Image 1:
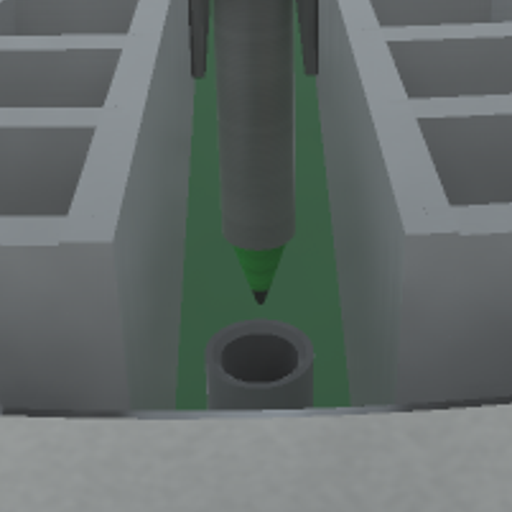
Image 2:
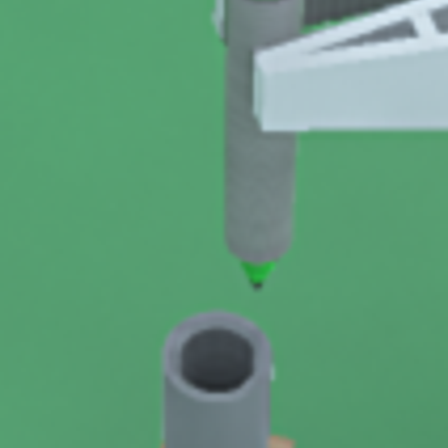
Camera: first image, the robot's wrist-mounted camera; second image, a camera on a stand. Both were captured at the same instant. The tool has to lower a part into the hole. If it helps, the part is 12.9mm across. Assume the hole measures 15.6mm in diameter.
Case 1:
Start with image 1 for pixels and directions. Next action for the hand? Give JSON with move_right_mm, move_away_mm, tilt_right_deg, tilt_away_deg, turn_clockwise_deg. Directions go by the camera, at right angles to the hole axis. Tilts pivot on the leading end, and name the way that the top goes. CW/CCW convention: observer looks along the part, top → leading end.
{"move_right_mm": -0.5, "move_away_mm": 8.0, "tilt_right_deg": 0, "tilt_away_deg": 0, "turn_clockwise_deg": 0}
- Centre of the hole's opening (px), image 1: (259, 352)
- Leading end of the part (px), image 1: (260, 302)
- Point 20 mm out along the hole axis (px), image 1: (257, 271)
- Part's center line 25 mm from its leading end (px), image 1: (257, 186)
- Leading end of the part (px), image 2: (256, 286)
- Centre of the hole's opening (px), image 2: (217, 356)
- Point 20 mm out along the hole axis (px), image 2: (217, 296)
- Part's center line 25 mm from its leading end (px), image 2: (259, 206)
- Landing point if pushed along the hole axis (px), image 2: (255, 343)
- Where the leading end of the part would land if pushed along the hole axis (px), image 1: (262, 378)
